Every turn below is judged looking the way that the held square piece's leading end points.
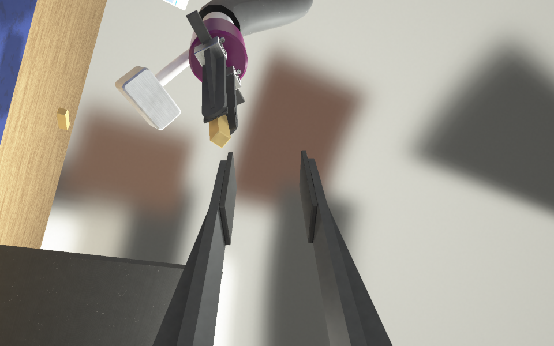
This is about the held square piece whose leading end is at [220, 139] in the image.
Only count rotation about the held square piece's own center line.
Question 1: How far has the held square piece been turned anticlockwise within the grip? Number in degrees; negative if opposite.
-24
